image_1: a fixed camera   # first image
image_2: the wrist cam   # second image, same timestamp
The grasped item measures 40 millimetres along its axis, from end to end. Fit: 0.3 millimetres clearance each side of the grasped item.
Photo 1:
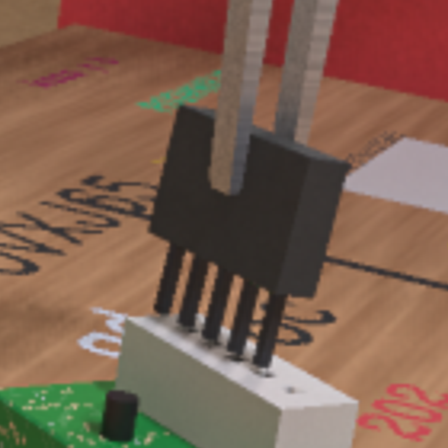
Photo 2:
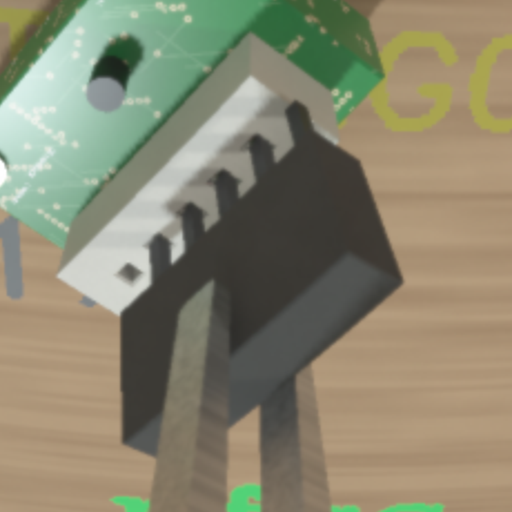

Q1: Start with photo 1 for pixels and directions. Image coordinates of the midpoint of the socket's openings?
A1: [238, 358]
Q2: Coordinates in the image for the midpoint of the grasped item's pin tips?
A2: [209, 339]
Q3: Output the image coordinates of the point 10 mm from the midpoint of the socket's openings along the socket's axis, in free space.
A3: [246, 306]
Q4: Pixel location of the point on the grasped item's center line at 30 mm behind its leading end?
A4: [248, 182]
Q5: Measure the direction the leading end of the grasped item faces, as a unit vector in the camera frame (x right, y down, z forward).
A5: [-0.23, 0.96, 0.18]
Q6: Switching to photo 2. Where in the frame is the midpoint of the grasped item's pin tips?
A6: [225, 180]
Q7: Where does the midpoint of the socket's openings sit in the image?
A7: [191, 214]
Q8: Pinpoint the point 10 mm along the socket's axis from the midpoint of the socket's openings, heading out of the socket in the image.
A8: [187, 253]
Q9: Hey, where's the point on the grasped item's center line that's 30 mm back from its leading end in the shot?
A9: [247, 319]
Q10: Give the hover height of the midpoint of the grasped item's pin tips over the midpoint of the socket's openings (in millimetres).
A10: 0.7 mm
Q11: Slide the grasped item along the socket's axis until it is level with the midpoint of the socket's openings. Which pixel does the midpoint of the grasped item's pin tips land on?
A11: [225, 177]
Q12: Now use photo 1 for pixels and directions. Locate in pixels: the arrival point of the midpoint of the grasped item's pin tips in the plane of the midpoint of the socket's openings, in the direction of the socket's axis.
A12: [208, 342]
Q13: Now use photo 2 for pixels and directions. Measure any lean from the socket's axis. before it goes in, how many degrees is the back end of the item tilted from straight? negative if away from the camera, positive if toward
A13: -3°
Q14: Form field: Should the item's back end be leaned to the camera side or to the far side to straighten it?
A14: The back end should be leaned 3° to the camera side.
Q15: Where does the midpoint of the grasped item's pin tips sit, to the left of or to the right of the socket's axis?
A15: Right
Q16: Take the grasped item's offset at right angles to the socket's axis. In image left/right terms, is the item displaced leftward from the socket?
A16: No
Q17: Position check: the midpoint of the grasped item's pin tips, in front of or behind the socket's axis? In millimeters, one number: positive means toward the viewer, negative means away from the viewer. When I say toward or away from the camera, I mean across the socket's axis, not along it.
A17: 7.3
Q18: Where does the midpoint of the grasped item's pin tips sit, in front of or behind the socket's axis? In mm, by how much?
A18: In front, 7.3 mm
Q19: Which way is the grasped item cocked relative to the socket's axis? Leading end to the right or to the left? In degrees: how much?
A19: Left, 6°
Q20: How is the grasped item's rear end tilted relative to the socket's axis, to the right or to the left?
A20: Right
